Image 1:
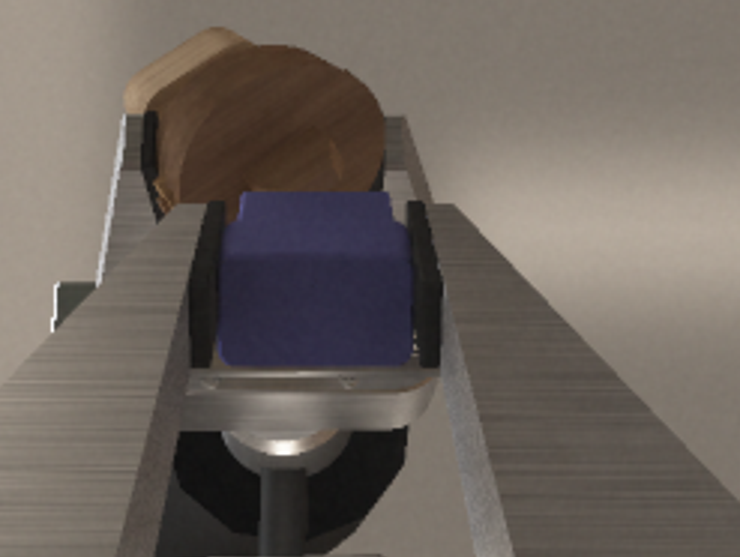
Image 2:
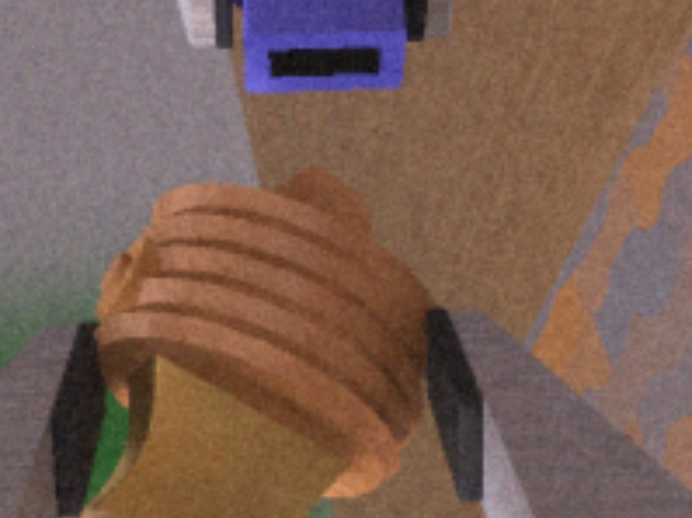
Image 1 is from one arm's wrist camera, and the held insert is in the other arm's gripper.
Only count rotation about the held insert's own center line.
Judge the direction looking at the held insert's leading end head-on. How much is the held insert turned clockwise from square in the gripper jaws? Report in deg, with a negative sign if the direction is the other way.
-29.1

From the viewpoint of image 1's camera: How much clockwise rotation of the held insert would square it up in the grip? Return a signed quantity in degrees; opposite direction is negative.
29.1
